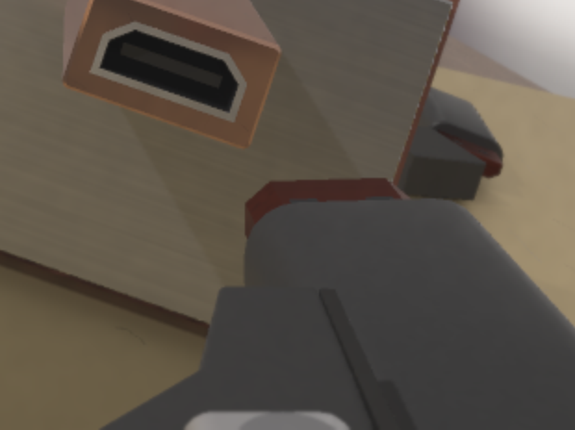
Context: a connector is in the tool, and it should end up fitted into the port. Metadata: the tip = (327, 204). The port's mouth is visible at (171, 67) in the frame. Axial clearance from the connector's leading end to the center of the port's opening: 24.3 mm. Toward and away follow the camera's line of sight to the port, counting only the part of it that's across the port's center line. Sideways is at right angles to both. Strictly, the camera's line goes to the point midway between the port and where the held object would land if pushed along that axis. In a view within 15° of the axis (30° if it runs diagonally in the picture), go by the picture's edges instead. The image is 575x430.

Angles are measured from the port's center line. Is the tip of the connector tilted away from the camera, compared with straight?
No

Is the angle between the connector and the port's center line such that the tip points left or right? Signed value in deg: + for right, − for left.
-3

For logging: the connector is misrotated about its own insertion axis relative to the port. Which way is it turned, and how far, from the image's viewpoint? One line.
counterclockwise 19 degrees

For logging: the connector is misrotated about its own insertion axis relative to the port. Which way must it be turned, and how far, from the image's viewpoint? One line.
clockwise 19 degrees

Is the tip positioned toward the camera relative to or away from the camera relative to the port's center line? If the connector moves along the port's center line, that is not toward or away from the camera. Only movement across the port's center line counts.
Away

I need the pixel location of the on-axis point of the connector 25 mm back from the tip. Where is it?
(453, 401)

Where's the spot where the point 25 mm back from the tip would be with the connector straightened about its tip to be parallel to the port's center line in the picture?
(426, 391)

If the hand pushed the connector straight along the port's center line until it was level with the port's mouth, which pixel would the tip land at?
(272, 101)
